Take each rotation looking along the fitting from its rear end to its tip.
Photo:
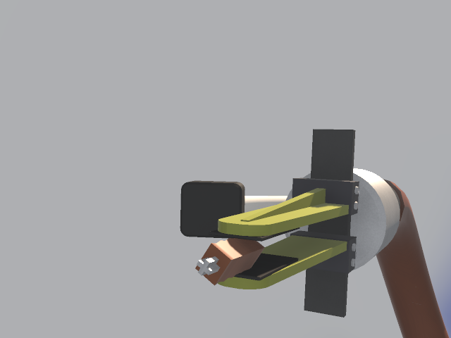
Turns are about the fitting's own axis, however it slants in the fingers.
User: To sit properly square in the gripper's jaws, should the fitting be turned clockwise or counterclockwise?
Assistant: clockwise

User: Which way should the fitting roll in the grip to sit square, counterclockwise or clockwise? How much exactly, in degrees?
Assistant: clockwise, 32 degrees
